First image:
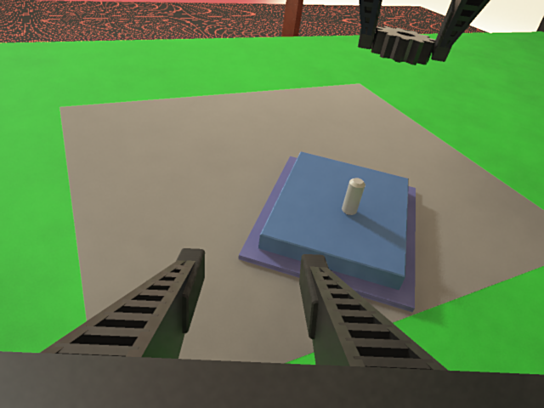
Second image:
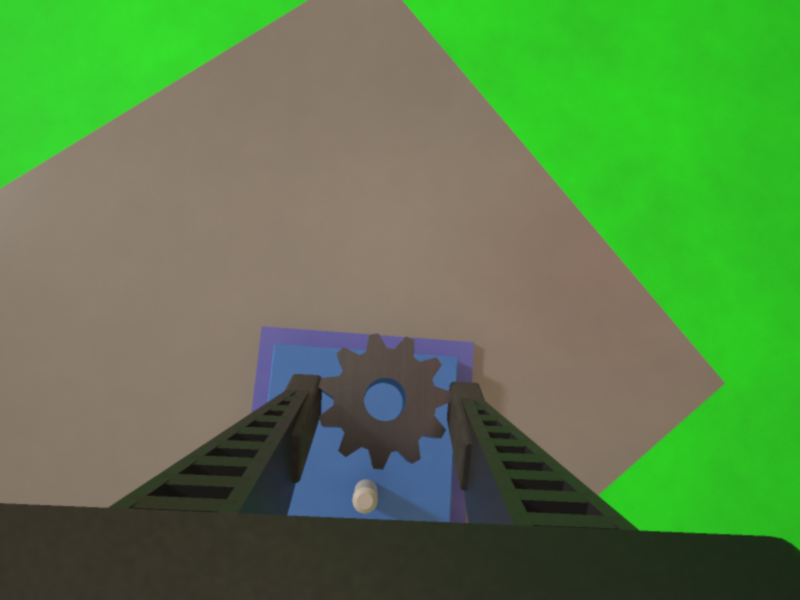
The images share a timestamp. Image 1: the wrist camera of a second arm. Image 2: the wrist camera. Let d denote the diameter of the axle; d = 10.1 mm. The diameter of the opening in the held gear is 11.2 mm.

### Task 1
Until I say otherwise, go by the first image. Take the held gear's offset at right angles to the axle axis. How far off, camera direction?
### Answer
39.3 mm too far from the camera.

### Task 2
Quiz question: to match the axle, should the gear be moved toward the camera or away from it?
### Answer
Toward it

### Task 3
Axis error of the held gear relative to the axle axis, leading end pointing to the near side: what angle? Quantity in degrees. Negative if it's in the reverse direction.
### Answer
4

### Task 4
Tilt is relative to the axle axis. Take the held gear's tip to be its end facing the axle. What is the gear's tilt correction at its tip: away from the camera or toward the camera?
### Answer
The tip needs 4° away from the camera.

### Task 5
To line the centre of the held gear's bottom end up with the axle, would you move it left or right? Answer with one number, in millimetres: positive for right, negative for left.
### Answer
-1.5

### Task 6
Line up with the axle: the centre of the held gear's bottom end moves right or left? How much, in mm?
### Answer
1.5 mm left
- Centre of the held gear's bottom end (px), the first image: (398, 56)
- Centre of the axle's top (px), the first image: (358, 180)
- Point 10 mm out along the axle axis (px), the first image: (362, 167)
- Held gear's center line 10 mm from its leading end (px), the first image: (404, 38)
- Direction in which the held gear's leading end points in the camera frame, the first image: [-0.15, 0.82, 0.55]
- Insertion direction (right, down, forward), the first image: [-0.11, 0.79, 0.61]
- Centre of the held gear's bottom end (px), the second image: (383, 402)
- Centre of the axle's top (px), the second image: (364, 501)
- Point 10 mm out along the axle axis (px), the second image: (364, 506)
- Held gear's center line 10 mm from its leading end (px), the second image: (384, 399)
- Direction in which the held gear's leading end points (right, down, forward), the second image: [-0.08, 0.25, 0.97]
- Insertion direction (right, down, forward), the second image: [-0.06, 0.18, 0.98]
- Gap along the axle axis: 68.4 mm
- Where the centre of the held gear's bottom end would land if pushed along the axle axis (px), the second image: (380, 402)
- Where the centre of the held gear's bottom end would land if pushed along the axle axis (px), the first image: (369, 153)

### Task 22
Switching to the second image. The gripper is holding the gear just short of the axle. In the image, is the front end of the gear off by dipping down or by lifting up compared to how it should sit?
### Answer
down

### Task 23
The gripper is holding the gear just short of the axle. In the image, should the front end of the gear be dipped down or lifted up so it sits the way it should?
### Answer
up
